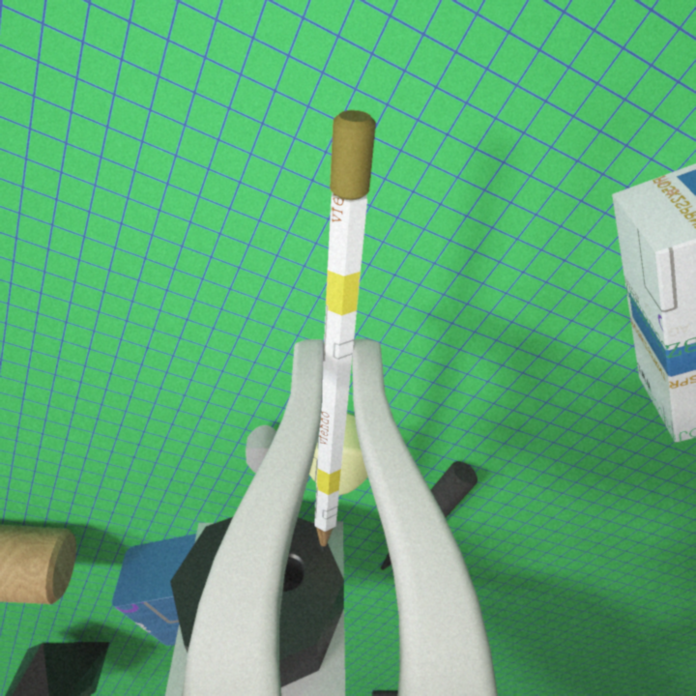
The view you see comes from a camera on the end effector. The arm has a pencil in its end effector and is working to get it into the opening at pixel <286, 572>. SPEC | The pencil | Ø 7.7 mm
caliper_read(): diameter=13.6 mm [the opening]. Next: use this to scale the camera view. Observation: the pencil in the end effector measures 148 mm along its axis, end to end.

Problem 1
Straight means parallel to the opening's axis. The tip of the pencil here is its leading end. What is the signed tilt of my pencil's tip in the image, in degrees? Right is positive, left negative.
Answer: -3.4°
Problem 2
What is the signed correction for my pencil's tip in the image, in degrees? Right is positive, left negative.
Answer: 3.4°
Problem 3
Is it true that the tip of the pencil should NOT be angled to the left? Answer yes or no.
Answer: yes
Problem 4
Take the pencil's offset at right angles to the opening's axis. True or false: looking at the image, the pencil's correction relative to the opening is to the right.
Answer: False
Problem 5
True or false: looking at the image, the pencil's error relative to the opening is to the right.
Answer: True
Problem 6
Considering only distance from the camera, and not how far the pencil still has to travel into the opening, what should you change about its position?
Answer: Move it farther from the camera
